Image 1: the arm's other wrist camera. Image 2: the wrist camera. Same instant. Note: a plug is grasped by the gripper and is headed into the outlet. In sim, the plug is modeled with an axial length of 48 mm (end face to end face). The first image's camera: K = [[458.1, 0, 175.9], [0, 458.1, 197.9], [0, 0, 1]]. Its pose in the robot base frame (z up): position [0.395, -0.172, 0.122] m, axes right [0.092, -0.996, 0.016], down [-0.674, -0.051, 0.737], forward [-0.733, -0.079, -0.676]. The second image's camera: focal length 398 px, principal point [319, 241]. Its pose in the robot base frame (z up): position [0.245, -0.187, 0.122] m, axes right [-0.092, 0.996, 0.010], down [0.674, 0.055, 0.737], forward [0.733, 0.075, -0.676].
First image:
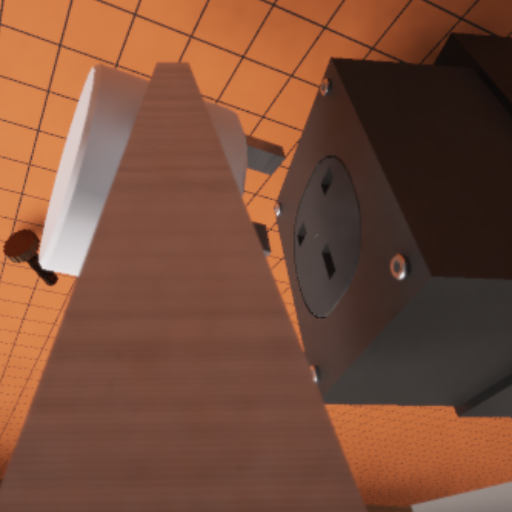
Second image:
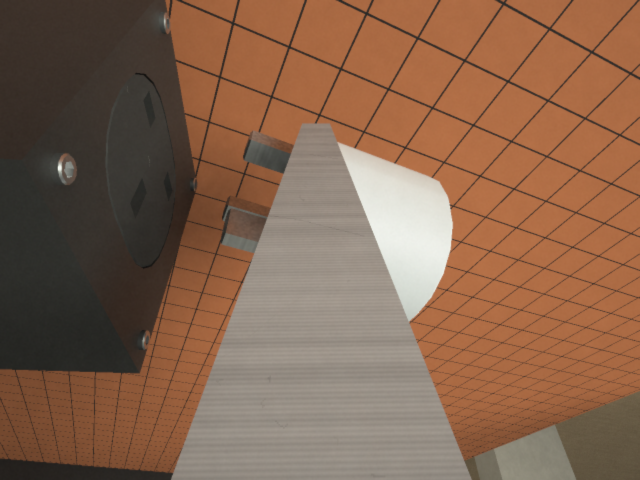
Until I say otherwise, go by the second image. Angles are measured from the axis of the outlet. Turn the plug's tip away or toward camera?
away
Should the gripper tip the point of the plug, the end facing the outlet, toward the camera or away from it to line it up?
Away from it
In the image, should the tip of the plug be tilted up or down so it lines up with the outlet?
down
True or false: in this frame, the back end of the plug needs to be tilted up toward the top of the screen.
True
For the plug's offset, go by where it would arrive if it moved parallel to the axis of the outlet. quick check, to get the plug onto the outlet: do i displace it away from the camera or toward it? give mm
toward the camera, 4.0 mm
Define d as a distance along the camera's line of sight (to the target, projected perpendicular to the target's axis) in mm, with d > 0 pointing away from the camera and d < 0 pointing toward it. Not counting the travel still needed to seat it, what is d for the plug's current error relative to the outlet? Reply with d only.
4.0
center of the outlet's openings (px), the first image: [321, 237]
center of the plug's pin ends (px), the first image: [260, 218]
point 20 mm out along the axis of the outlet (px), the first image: [245, 233]
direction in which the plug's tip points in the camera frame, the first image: [0.92, 0.25, 0.31]
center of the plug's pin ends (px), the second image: [229, 203]
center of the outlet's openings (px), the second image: [148, 175]
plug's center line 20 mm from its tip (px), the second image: [306, 226]
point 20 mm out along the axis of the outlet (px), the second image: [238, 181]
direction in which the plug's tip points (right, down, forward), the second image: [-0.92, -0.27, -0.29]
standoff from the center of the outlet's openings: 17.6 mm
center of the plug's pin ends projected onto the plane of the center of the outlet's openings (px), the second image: [154, 198]
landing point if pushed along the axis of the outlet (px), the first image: [330, 222]
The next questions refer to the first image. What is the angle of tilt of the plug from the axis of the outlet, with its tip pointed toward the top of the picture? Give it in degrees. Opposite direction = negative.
-11
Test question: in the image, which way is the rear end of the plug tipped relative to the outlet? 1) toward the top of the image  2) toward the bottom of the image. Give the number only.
1
